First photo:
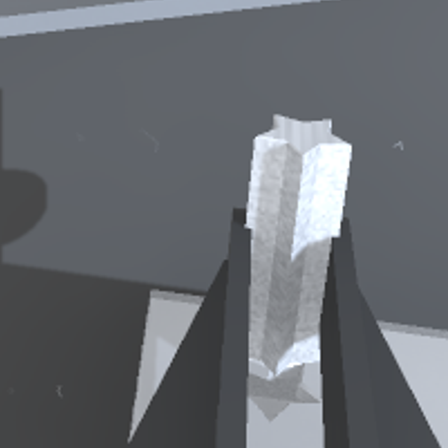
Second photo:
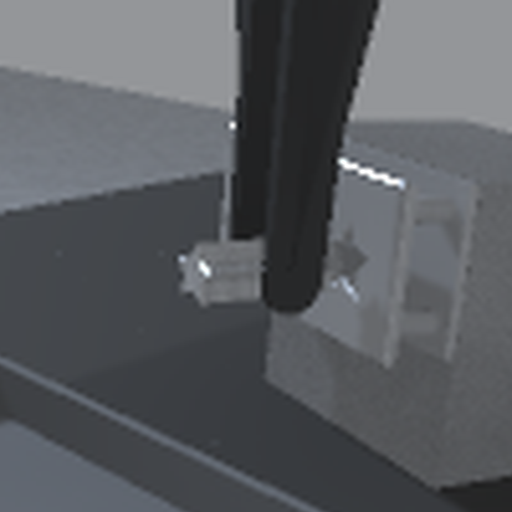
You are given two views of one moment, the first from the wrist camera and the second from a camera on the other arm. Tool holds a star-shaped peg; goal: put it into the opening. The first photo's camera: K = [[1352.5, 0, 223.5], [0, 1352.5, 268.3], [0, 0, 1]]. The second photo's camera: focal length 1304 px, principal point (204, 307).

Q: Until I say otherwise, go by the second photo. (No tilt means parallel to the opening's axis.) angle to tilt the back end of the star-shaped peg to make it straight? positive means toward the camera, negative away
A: -3°

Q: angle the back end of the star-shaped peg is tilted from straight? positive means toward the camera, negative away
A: +3°

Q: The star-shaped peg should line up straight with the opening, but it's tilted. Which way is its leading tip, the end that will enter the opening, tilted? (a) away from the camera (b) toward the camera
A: a
